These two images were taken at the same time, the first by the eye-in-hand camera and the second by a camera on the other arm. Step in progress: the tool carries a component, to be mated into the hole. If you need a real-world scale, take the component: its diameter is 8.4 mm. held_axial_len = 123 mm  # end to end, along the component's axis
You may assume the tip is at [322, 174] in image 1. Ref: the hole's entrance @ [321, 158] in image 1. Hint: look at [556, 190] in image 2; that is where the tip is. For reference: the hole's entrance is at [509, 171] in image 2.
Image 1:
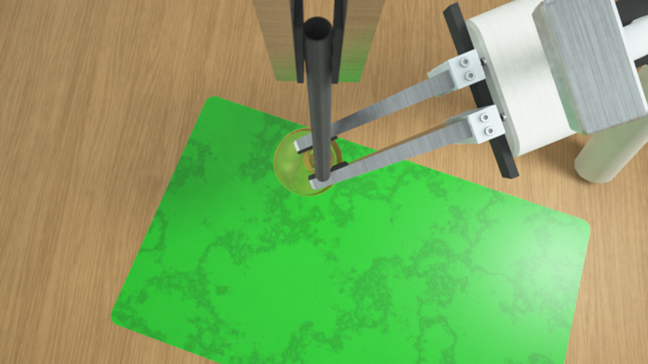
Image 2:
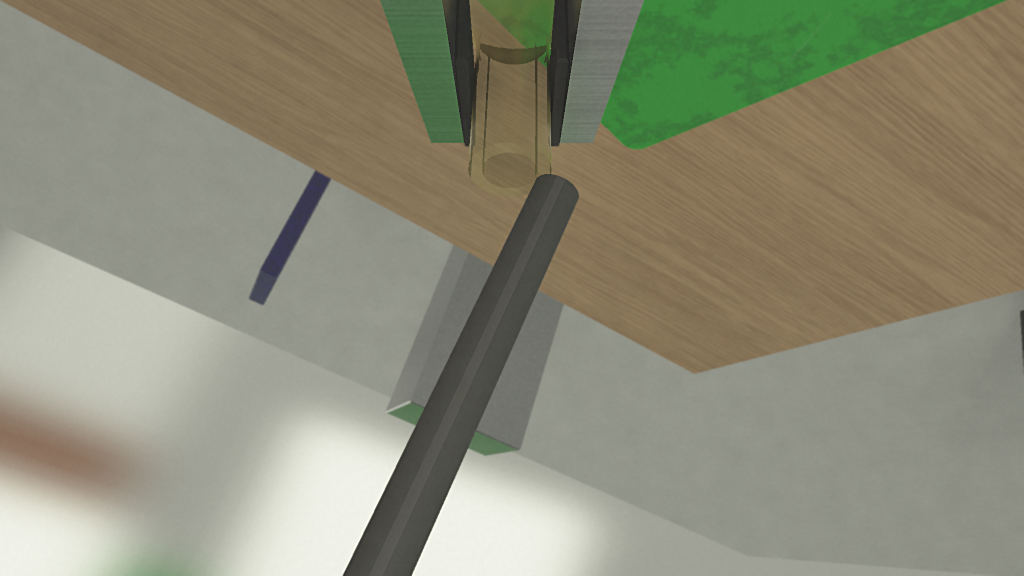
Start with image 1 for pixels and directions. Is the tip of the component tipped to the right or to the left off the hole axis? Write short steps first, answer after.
Tip at [322, 174]
50 mm back along its center line: [321, 138]
If it were straight, that would be at [339, 175]
The difference has a component of 17.1 px to the left
At about 2.23 px/mm, that's 17.1 / 2.23 = 7.7 mm
Its back end leans asin(7.7 / 50) = 9° that way, so its tip points to the right
So: Right
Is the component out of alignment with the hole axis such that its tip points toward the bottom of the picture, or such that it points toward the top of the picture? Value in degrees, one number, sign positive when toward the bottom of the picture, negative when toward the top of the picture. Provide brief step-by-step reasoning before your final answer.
Tip at [322, 174]
50 mm back along its center line: [321, 138]
If it were straight, that would be at [339, 175]
The difference has a component of 37.0 px toward the top of the picture
At about 2.26 px/mm, that's 37.0 / 2.26 = 16.4 mm
Its back end leans asin(16.4 / 50) = 19° that way, so its tip points toward the bottom of the picture
So: 19
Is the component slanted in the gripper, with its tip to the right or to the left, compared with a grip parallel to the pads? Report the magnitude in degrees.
Right, 2°
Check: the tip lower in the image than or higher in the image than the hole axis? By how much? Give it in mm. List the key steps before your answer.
Tip at [322, 174], hole at [321, 158]
Gap along the axis ≈ 1.6 mm
Pushed straight in, it lands at [322, 174]
Its miss has a component of 16.0 px toward the bottom of the picture
Scale that way ≈ 1.78 px/mm
Offset = 16.0 / 1.78 = 9.0 mm
So: Lower, 9.0 mm
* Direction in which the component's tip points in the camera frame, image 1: [0.01, 0.31, 0.95]
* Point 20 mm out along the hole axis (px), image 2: [507, 268]
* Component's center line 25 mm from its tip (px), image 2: [502, 306]
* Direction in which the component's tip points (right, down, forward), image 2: [0.38, -0.82, 0.44]
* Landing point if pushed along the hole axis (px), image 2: [556, 183]
